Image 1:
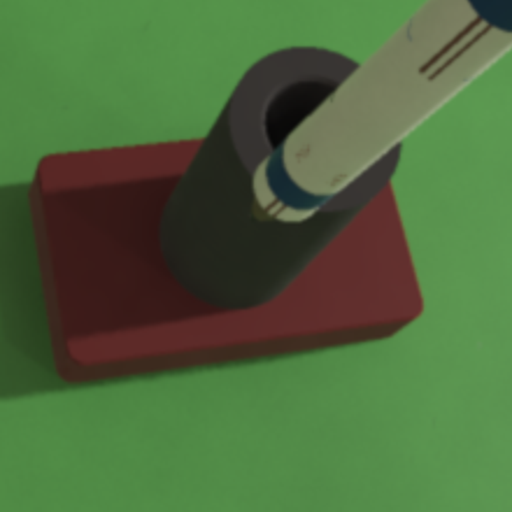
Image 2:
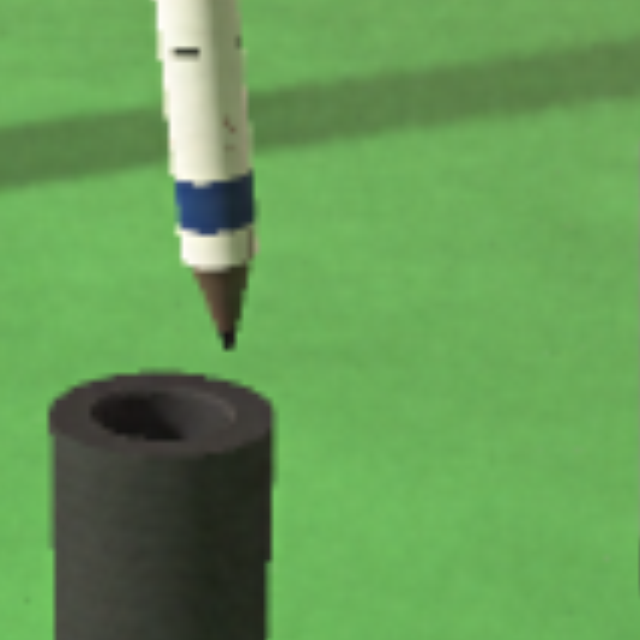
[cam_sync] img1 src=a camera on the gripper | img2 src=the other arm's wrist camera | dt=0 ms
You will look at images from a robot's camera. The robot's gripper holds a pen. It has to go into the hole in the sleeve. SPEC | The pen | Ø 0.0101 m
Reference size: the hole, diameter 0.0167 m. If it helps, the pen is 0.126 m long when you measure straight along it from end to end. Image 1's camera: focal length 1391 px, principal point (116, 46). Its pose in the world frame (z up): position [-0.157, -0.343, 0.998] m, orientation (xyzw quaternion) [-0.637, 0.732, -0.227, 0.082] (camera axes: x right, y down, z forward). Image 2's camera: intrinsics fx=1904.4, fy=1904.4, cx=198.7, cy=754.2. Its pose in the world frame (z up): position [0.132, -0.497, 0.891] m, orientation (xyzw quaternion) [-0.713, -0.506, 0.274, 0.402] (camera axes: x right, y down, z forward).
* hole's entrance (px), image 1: (316, 126)
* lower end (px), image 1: (253, 218)
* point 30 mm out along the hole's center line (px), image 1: (379, 44)
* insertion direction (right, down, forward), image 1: [-0.17, 0.44, 0.88]
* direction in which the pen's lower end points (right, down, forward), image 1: [-0.28, 0.44, 0.86]
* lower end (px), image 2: (229, 349)
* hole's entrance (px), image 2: (162, 412)
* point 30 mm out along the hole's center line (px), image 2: (164, 172)
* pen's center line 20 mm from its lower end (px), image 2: (215, 202)
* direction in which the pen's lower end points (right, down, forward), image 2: [0.10, 0.83, 0.55]
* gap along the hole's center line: 1.7 mm
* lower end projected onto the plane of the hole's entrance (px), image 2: (229, 362)
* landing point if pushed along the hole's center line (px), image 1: (250, 221)

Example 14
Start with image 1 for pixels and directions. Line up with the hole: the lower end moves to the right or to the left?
right

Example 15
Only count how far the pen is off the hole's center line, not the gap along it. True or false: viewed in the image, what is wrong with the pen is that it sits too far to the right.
False

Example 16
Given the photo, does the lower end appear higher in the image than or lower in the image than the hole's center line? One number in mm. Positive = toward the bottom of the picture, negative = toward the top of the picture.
16.7

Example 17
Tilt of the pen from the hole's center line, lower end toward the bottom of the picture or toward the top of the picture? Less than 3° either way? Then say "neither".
neither

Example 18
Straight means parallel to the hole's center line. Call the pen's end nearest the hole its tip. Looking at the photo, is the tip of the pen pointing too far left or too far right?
It's pointing too far left.
